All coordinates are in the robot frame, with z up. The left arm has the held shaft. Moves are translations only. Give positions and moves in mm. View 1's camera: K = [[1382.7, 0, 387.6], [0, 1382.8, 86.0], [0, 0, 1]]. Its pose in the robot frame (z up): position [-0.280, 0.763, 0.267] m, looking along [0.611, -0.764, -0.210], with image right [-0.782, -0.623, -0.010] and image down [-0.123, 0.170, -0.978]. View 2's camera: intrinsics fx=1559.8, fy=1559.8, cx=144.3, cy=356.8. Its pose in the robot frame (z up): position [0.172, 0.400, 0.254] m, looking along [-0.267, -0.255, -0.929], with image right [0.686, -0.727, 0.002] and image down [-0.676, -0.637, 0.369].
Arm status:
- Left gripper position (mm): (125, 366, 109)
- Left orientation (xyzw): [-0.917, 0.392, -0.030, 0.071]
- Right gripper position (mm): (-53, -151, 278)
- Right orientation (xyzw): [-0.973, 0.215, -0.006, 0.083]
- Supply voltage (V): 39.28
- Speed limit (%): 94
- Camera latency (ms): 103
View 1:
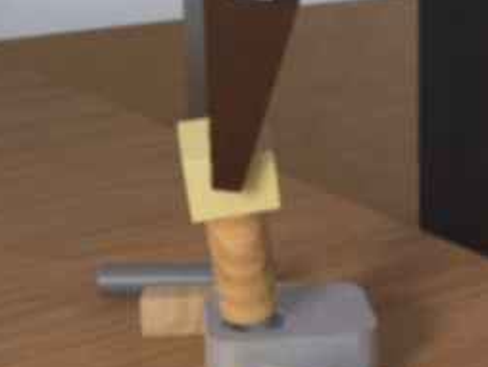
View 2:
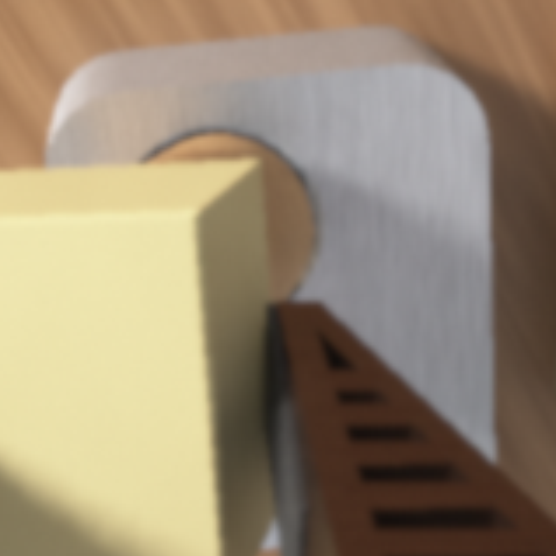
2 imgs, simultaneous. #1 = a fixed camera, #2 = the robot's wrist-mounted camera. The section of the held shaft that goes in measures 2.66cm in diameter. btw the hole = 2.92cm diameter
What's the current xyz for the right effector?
(-53, -151, 278)
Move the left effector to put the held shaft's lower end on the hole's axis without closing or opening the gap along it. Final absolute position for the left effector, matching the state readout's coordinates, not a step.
(123, 365, 109)
